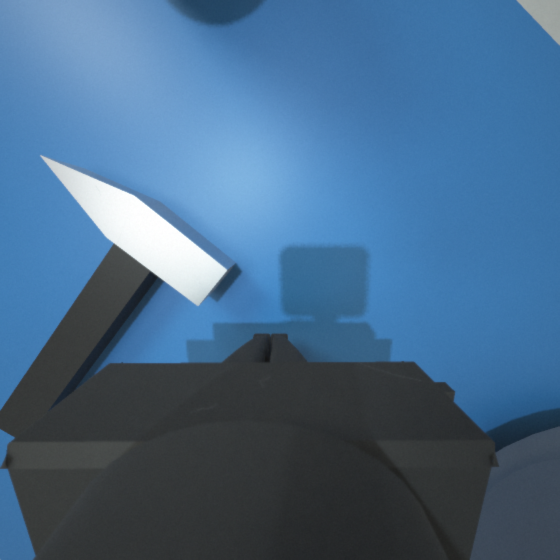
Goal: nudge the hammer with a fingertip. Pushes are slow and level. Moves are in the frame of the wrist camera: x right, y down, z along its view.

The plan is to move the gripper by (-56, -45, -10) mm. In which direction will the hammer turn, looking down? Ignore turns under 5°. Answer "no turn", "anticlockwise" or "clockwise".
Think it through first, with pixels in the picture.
The push goes from (270, 340) to (166, 261).
In the picture, it goes mostly left.
The center of mass is at (152, 248).
The push's line passes through the center of mass.
Pushing left, through the center of mass, slides it with almost no turn.
Answer: no turn
